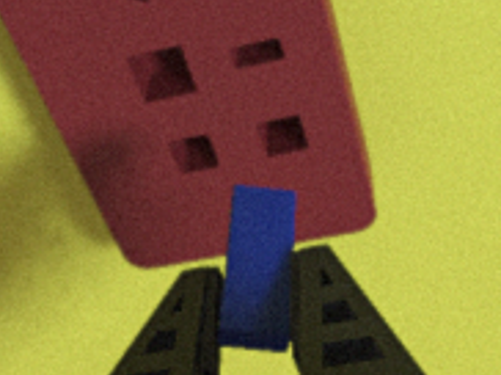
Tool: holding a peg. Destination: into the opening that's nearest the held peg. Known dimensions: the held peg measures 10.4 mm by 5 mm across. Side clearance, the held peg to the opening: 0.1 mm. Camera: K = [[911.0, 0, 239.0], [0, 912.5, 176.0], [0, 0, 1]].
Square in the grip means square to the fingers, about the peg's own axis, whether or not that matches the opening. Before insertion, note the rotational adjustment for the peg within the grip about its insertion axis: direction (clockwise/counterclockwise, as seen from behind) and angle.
Counterclockwise, 21°
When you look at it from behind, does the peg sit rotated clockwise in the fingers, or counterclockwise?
clockwise
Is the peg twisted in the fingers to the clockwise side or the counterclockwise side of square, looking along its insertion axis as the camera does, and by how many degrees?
the clockwise side, 21 degrees
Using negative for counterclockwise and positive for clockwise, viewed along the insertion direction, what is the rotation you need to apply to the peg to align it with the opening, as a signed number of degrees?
-21°
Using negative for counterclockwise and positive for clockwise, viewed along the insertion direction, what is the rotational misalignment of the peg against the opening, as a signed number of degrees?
+21°
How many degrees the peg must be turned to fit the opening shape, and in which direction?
21° counterclockwise
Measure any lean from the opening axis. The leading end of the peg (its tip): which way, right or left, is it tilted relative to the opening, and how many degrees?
Right, 2°
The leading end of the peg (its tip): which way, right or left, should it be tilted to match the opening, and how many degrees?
Left, 2°
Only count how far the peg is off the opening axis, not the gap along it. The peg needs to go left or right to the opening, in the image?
Left
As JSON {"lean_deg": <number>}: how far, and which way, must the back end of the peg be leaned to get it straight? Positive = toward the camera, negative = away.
{"lean_deg": 7}
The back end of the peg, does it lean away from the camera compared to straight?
Yes
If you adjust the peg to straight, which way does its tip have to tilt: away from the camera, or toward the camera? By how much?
Away from the camera, 7 degrees
